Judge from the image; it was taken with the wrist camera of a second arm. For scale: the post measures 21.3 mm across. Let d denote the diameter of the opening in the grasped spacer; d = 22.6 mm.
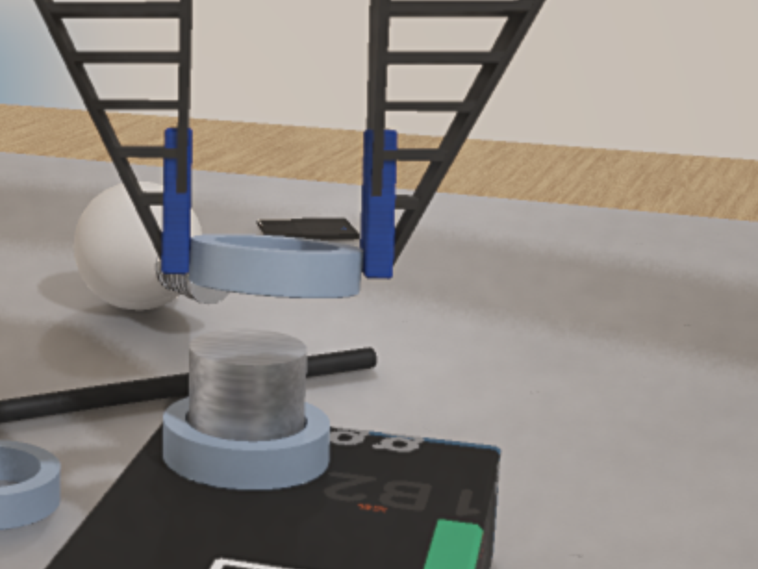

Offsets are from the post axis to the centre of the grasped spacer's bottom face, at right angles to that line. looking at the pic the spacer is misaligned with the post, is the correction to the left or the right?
to the left

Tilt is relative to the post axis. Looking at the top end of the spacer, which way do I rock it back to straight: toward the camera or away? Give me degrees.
Toward the camera, 9°

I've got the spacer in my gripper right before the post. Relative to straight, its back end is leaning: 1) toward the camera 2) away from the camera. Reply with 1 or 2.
2

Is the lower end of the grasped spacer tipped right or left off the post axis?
Left

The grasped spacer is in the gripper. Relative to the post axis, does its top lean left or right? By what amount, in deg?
3° right

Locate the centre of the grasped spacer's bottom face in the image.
[273, 286]

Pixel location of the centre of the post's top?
[247, 346]

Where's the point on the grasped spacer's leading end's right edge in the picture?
[359, 293]

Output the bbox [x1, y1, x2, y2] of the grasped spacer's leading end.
[188, 275, 359, 299]

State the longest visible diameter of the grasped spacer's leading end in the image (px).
171

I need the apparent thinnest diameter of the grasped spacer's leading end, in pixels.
20

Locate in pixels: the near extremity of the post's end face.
[246, 365]

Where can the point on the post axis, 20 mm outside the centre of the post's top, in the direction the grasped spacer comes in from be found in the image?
[250, 241]

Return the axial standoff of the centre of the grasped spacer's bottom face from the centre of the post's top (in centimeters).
1.2

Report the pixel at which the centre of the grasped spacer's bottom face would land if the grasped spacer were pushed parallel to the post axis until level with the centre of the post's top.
[271, 347]

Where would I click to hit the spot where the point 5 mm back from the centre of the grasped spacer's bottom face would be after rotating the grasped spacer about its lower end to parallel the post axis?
[273, 259]
